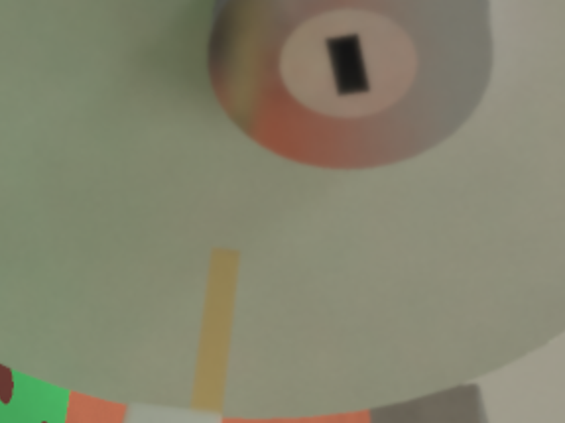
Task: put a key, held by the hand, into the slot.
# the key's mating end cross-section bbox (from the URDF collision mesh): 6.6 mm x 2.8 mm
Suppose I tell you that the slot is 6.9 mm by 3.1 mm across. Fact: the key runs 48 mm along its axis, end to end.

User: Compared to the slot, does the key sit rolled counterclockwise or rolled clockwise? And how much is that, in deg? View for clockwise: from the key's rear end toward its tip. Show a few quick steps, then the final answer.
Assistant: Across its tip, its midline runs from (211, 253) to (238, 257)
Matched to the slot, that would run from (211, 256) to (238, 254)
So it's rolled about 19° clockwise
Final answer: Clockwise, 19 deg

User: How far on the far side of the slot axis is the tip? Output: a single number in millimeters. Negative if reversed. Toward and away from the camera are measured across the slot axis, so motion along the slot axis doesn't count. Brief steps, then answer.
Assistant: Tip at (225, 255), slot at (347, 65)
Gap along the axis ≈ 7.8 mm
Pushed straight in, it lands at (231, 201)
Its miss has a component of 143.4 px away from the camera
Scale that way ≈ 7.73 px/mm
Offset = 143.4 / 7.73 = 18.6 mm
Final answer: 18.6
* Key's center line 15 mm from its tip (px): (210, 373)
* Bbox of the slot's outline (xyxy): [324, 32, 370, 95]
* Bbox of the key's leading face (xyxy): [210, 247, 239, 263]
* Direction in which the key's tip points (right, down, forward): [0.13, -0.75, 0.65]
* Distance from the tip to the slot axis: 21.2 mm
